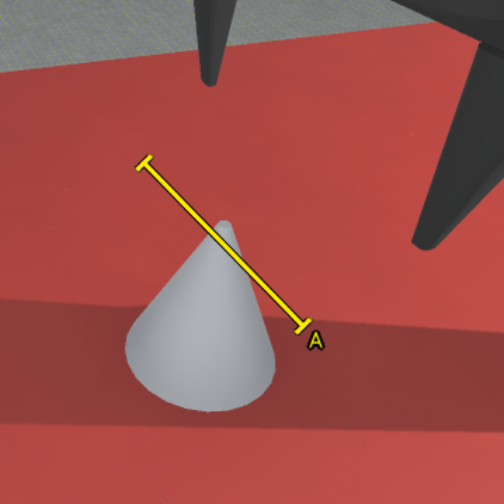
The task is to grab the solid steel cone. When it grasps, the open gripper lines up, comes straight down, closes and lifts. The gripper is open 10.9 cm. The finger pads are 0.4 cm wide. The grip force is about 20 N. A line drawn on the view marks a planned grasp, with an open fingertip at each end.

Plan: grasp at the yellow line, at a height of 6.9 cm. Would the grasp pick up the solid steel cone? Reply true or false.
false
